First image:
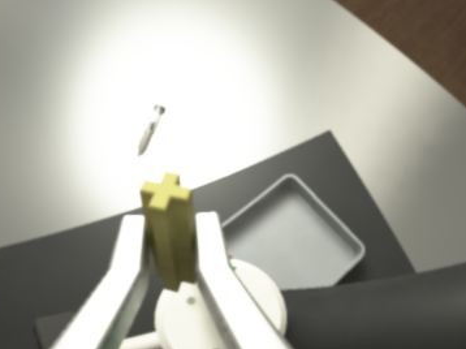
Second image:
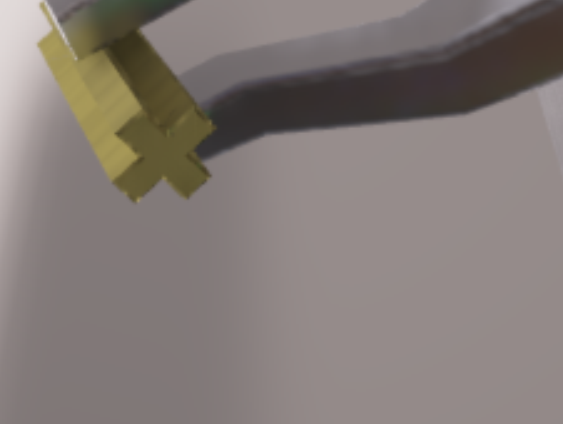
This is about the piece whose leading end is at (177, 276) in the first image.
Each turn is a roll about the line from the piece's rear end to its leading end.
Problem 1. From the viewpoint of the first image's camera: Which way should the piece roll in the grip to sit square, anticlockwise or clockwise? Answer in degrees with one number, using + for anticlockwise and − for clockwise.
17
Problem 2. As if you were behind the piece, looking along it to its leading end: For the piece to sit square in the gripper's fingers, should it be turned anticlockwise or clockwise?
Anticlockwise
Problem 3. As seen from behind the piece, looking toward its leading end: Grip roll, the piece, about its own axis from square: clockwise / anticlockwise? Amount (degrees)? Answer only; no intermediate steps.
Clockwise, 17 degrees
